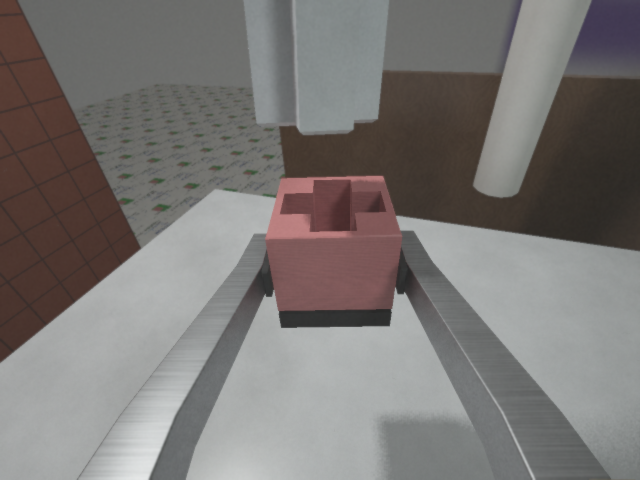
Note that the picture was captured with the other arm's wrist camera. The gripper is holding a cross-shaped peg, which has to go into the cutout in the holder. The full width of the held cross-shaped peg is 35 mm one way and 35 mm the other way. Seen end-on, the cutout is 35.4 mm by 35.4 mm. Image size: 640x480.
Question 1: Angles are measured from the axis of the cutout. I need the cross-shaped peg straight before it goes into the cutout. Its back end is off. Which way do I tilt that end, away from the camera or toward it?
Toward the camera.
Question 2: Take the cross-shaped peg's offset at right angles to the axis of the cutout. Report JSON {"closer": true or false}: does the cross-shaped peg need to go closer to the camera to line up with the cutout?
{"closer": true}
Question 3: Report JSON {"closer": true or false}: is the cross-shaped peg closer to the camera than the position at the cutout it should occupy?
{"closer": false}
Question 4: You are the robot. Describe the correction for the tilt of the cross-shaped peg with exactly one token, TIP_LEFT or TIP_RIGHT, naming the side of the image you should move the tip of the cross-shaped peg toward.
TIP_RIGHT
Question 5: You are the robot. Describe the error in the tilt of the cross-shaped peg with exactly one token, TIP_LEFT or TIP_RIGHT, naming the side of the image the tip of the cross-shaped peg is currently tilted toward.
TIP_LEFT
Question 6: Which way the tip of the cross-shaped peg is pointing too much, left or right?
It points too much to the left.
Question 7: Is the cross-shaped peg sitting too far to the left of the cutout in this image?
Yes
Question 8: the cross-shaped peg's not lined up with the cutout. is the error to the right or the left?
to the left
